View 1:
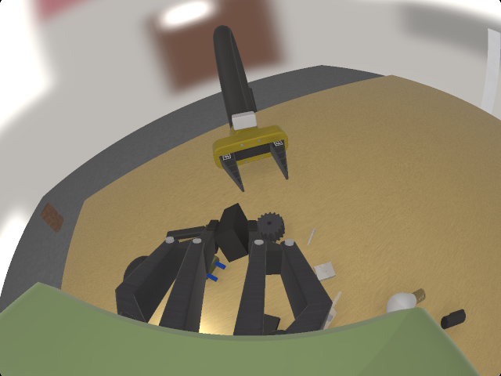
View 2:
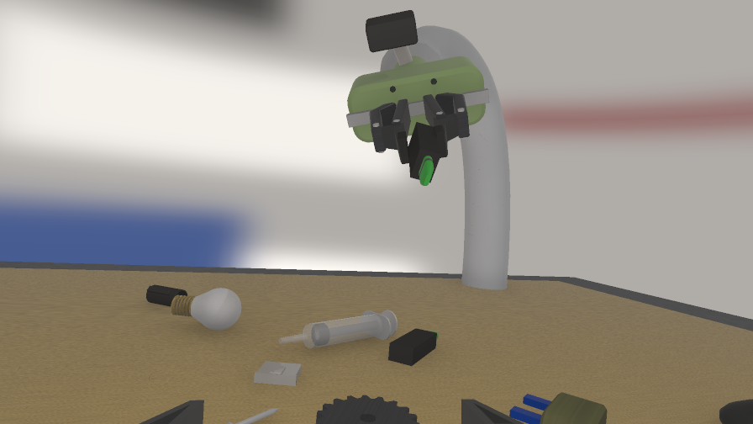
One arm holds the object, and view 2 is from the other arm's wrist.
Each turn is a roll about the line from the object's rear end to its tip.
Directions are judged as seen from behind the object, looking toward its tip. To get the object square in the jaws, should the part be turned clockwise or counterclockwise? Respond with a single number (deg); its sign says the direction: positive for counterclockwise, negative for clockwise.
-27
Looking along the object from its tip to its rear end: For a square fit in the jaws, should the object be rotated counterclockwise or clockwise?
Counterclockwise
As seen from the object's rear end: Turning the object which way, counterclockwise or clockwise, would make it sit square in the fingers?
Clockwise
